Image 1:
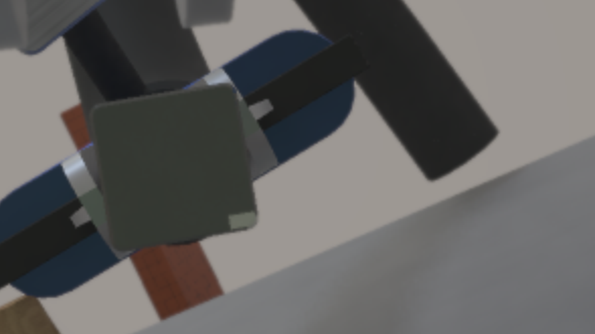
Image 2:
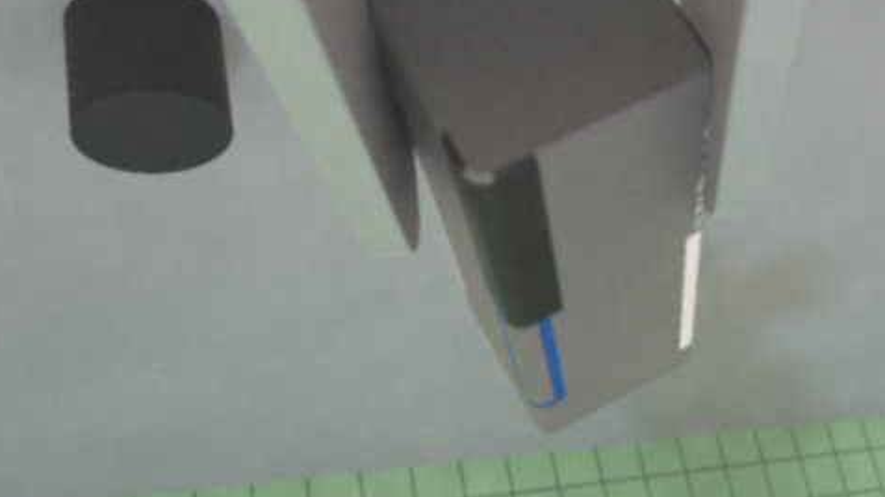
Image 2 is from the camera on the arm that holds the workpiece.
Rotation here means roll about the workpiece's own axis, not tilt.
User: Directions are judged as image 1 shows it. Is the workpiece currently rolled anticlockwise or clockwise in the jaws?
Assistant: clockwise
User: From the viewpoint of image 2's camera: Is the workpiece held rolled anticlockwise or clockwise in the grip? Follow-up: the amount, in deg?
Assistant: 21 deg anticlockwise
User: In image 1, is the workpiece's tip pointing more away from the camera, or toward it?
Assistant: toward
